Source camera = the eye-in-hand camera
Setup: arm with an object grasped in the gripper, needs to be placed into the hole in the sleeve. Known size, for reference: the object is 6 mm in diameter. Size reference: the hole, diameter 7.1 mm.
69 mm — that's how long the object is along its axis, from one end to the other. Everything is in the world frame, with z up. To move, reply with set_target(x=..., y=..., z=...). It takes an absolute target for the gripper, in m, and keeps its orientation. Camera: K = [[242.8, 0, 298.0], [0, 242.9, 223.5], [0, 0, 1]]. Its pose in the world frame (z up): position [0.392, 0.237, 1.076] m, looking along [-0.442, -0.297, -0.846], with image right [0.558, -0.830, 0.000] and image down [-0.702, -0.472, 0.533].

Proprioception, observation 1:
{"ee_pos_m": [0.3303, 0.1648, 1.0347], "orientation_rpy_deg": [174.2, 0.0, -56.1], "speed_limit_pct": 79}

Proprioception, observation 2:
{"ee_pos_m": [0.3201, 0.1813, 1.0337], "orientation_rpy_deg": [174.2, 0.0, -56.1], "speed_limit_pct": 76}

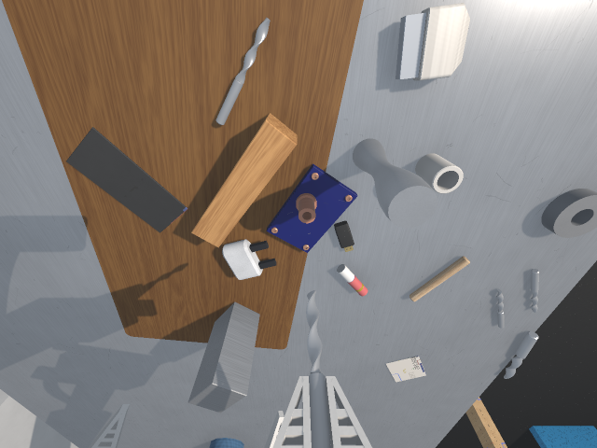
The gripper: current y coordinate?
0.1813 m
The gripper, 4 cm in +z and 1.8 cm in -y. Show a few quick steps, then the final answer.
Now at [0.3201, 0.1813, 1.0337]
Move by [0.0000, -0.0180, 0.0400]
x: 0.3201 + 0.0000 = 0.3201
y: 0.1813 - 0.0180 = 0.1633
z: 1.0337 + 0.0400 = 1.0737
So: set_target(x=0.3201, y=0.1633, z=1.0737)
